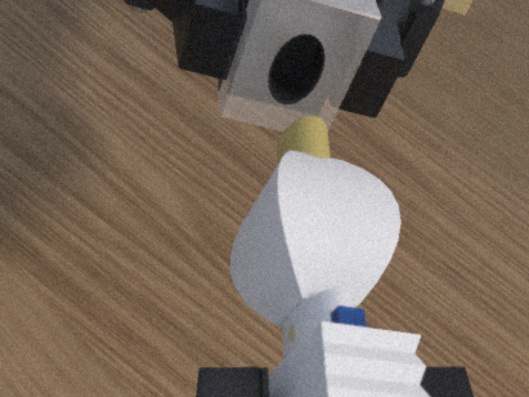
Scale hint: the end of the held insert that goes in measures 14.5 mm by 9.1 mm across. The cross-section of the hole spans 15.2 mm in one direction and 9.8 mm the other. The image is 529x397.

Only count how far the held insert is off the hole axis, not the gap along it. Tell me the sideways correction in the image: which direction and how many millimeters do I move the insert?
Right, 1 mm
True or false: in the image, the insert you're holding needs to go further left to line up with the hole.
False
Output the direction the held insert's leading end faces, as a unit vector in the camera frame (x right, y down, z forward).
[0.00, -0.89, 0.46]
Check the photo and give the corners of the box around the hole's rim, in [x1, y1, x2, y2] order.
[270, 36, 322, 102]
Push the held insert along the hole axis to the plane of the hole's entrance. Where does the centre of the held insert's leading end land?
(295, 102)
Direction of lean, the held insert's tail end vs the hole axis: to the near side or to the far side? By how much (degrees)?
16 deg to the far side
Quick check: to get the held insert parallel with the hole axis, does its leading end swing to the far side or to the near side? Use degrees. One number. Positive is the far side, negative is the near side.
16
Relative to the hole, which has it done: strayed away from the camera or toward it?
away
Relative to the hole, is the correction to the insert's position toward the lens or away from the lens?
Toward the lens
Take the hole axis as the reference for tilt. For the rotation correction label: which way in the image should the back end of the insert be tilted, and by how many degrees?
Right, 3°
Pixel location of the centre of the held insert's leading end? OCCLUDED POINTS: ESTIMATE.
(301, 138)
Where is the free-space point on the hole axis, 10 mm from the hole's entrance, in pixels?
(300, 96)
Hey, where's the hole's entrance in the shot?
(296, 70)
